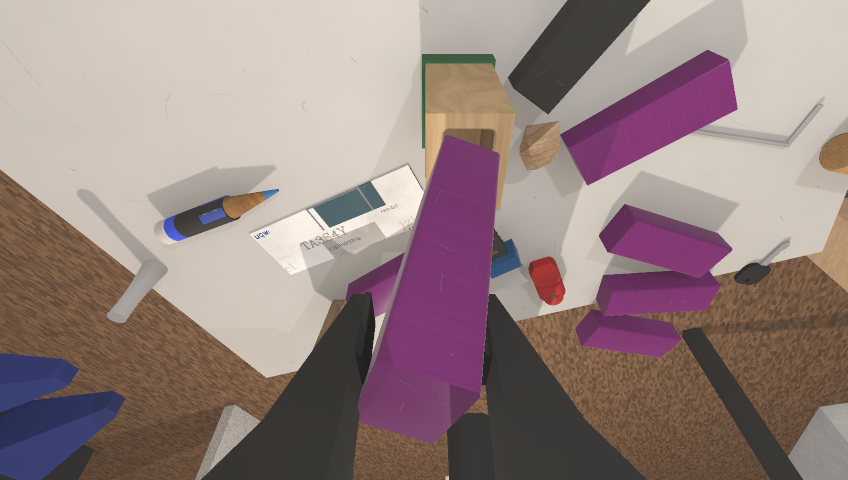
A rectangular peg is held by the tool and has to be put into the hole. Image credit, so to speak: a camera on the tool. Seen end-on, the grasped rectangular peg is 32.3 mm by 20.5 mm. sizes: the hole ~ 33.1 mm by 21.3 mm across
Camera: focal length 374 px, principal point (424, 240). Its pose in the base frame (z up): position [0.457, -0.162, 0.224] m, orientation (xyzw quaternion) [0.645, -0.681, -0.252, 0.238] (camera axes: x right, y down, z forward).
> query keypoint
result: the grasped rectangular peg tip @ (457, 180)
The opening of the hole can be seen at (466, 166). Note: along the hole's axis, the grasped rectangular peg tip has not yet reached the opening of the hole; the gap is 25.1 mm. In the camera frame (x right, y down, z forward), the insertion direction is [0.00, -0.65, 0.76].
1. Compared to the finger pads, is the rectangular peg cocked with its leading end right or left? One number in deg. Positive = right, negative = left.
11

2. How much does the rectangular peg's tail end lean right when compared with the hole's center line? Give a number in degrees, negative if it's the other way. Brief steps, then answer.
Leading end at (457, 180)
50 mm back along its center line: (435, 283)
If it were straight, that would be at (470, 279)
The difference has a component of 35.4 px left
At about 3.67 px/mm, that's 35.4 / 3.67 = 9.6 mm
Its tail end leans asin(9.6 / 50) = 11° that way, so its leading end points right
Answer: -11

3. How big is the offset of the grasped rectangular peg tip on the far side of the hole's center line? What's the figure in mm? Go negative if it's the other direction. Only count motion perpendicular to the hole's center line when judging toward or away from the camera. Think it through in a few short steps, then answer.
Leading end at (457, 180), hole at (466, 166)
Gap along the axis ≈ 25.1 mm
Pushed straight in, it lands at (453, 149)
Its miss has a component of 19.5 px to the near side
Scale that way ≈ 2.09 px/mm
Offset = 19.5 / 2.09 = 9.3 mm
Answer: -9.3

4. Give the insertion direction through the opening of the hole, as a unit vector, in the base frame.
[0.00, 0.00, -1.00]

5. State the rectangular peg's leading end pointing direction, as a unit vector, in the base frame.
[0.04, -0.19, -0.98]

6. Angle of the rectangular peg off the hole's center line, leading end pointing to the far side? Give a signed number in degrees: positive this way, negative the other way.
-1

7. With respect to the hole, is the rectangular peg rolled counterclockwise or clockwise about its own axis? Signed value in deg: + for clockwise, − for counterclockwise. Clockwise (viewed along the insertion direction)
16

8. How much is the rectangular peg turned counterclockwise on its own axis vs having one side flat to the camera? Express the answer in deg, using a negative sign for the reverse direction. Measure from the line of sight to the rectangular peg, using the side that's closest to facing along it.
-9

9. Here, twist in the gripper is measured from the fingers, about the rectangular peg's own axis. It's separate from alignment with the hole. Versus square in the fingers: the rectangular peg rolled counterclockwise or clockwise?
clockwise

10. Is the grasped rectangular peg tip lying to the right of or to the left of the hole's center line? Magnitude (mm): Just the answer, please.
left, 4.2 mm

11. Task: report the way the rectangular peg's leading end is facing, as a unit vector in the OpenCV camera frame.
[0.19, -0.68, 0.71]
